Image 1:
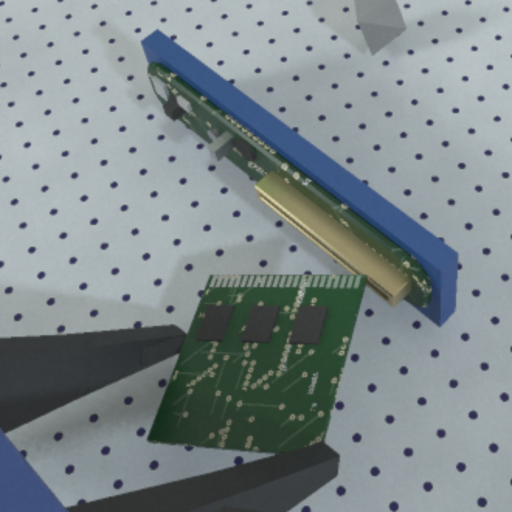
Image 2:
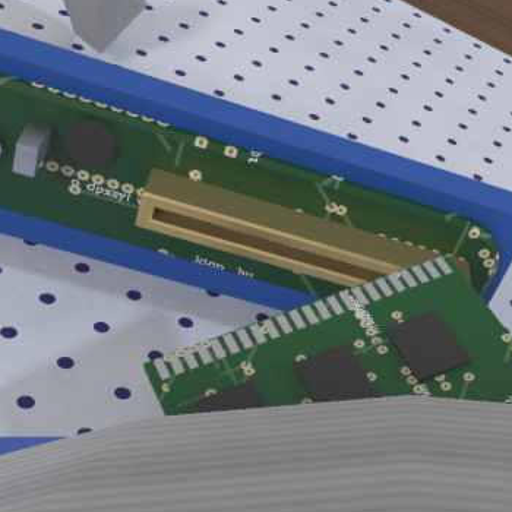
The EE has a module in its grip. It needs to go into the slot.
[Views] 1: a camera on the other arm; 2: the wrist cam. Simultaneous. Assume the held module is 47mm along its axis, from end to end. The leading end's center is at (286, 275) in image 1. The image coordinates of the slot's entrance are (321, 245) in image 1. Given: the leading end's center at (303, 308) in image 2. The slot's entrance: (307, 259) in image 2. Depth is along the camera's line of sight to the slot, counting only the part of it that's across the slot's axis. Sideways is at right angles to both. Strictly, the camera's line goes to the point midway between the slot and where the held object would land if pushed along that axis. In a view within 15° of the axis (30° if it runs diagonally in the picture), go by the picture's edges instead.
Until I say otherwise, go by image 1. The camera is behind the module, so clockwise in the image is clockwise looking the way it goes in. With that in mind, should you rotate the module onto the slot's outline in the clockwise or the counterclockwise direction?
Rotate it in the clockwise direction.

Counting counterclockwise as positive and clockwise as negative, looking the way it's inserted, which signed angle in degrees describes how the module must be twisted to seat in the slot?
-20°

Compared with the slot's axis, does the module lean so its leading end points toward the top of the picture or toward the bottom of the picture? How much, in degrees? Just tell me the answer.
Up, 25 degrees

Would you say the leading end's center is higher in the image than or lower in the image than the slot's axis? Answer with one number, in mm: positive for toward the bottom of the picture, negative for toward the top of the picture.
-0.5

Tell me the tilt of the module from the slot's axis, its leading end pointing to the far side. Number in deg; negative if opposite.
16

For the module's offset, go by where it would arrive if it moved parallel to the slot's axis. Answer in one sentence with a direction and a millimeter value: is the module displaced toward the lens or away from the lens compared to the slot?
It is displaced 1.3 mm toward the lens.

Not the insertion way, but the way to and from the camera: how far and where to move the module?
1.3 mm farther from the camera
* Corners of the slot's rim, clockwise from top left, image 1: (259, 193), (387, 296), (387, 300), (260, 198)
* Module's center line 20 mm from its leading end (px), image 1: (263, 343)
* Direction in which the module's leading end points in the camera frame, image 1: [0.23, -0.75, 0.62]
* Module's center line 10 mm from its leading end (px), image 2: (332, 356)
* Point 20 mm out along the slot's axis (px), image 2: (296, 346)
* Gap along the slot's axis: 13.3 mm
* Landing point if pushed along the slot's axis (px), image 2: (310, 252)
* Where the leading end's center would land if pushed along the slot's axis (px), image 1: (320, 242)

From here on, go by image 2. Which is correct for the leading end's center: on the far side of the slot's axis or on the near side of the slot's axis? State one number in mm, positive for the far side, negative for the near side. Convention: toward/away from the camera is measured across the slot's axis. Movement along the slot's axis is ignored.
-1.4

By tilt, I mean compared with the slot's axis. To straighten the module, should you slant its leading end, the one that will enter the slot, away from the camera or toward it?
away
